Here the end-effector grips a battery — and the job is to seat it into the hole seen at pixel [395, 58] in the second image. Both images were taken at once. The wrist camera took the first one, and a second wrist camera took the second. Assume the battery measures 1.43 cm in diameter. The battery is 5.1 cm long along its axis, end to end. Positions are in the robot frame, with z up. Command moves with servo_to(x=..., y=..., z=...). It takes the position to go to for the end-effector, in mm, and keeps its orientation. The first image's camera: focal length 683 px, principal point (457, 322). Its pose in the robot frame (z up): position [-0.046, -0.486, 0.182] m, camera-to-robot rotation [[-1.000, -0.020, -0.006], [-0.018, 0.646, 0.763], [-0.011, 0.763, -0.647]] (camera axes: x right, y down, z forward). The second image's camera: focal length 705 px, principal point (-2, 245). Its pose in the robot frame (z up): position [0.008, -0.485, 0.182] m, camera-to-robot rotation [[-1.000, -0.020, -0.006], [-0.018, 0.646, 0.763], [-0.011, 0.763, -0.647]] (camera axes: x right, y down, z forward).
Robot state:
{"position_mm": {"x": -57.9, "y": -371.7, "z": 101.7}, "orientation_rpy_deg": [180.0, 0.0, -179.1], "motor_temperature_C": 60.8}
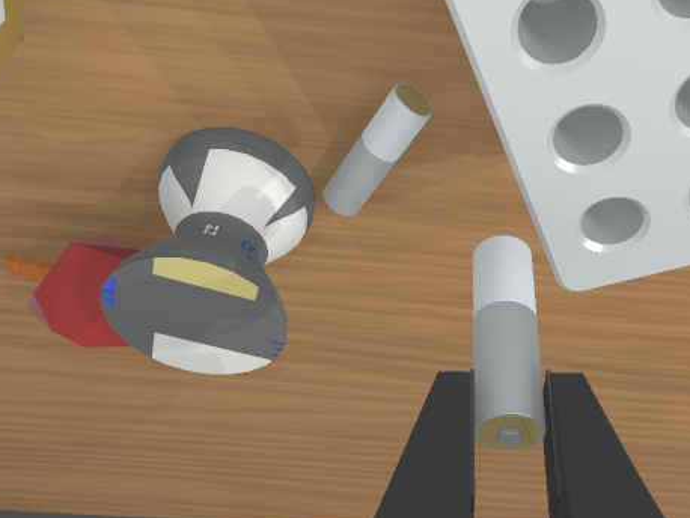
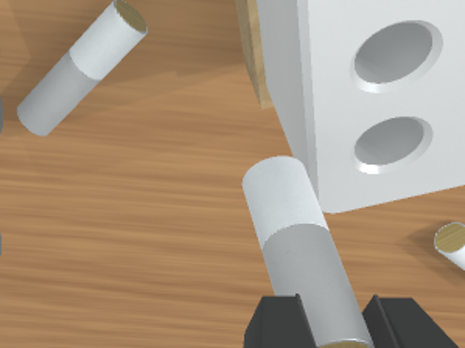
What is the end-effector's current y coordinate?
-371.7
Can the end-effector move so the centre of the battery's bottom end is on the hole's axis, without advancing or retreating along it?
servo_to(x=-74.5, y=-402.5, z=101.7)
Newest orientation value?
[180.0, 0.0, -179.1]
